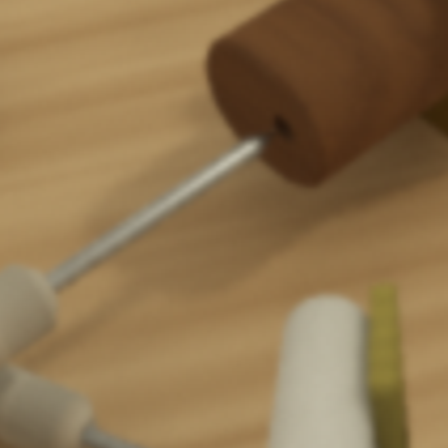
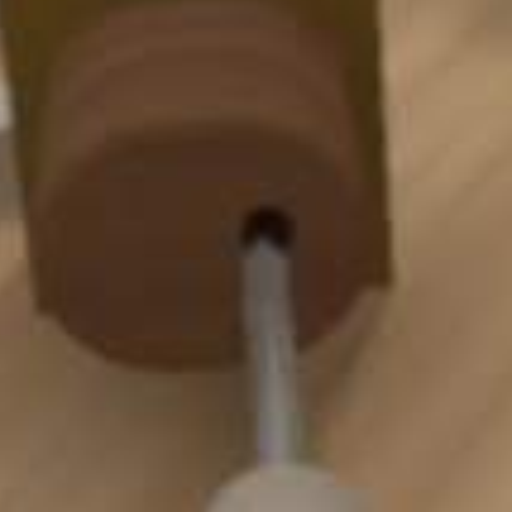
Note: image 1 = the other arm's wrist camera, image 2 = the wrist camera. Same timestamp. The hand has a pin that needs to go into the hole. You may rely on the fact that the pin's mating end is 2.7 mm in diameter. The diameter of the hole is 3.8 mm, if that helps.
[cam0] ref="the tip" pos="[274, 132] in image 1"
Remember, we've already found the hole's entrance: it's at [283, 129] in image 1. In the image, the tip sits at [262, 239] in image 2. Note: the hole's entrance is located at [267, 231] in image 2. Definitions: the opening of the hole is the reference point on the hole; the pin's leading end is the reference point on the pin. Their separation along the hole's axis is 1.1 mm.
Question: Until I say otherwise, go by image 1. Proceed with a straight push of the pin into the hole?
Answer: Yes. It's lined up and straight, so slide it straight in.
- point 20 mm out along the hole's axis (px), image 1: [157, 214]
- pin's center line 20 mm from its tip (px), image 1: [148, 218]
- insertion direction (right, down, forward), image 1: [0.73, -0.48, 0.50]
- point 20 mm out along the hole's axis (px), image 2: [279, 371]
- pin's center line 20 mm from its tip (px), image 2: [273, 382]
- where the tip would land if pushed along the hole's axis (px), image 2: [261, 232]
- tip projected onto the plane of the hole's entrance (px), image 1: [281, 127]
